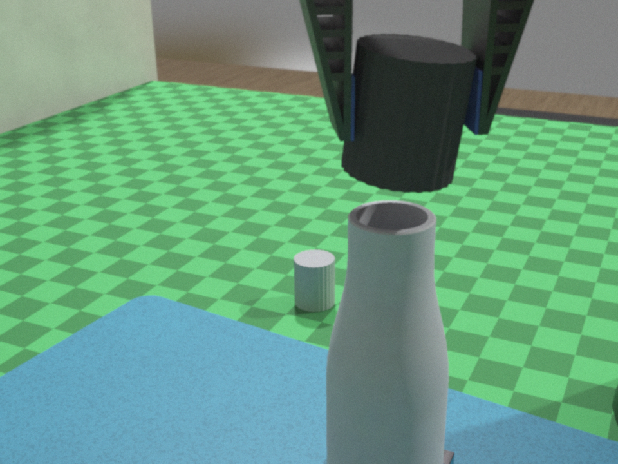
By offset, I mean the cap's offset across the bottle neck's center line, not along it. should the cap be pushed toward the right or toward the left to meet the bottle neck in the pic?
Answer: toward the left
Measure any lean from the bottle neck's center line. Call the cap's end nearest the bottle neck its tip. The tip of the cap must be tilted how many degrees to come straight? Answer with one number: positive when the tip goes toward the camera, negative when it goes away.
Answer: +2°
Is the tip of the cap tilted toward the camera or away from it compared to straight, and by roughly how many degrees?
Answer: Away from the camera, 2°
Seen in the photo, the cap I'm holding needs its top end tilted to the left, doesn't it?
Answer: Yes
